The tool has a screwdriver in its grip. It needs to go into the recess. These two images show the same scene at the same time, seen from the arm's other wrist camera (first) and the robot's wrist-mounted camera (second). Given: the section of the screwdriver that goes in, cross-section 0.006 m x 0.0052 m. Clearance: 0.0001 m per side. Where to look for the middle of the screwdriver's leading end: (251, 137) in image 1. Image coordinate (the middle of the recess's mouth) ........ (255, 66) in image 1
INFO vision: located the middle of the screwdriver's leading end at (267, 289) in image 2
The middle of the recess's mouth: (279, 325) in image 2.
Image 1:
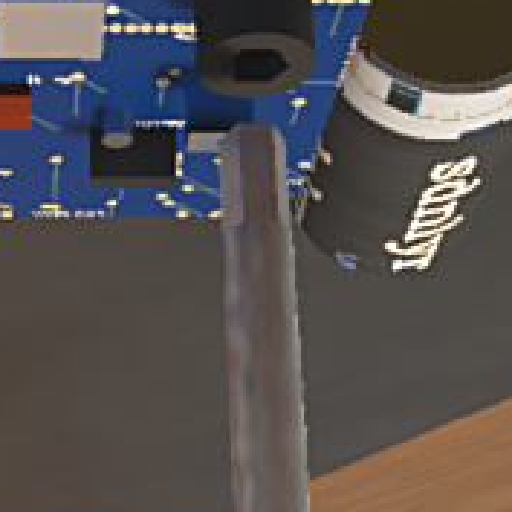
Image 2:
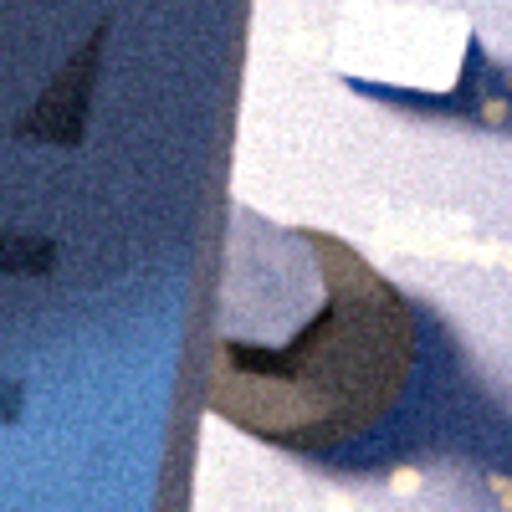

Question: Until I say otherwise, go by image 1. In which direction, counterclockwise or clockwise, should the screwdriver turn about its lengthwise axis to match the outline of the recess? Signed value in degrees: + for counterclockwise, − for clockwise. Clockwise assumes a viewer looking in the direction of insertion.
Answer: 0
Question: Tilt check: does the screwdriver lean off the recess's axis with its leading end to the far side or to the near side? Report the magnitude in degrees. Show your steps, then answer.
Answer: If it were straight, the screwdriver would be seen about 61° from end-on
It's seen about 58° from end-on
Its back end leans 61 - 58 = 3° to the near side, so its leading end points to the far side
Final answer: Far side, 3 deg
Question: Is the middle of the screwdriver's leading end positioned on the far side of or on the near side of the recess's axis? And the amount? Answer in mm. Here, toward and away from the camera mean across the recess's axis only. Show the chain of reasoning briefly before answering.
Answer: Image 1: leading end at (251, 137), recess at (255, 66)
Image 2: leading end at (267, 289), recess at (279, 325)
Let g be the gap along the axis, d the offset away from image 1's camera, and s the offset to the right in image 1
s ≈ -0.7 mm
In image 1 it looks 6.0 mm out along the axis: 0.86 g + 0.52 d = 6.0
In image 2 it looks -1.0 mm across the axis (down is positive): -0.8 d + 0.6 s = -1.0
Solving: g = 6.5 mm, d = 0.7 mm
Final answer: Far side, 0.7 mm
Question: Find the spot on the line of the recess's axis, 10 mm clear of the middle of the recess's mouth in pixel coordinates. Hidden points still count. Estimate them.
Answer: (260, 167)
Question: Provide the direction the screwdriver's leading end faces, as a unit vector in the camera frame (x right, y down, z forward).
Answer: [0.00, -0.94, 0.33]
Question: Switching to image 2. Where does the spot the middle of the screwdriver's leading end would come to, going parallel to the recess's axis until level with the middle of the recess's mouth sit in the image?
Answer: (294, 312)
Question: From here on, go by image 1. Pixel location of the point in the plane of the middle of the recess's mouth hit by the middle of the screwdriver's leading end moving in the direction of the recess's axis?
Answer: (248, 71)
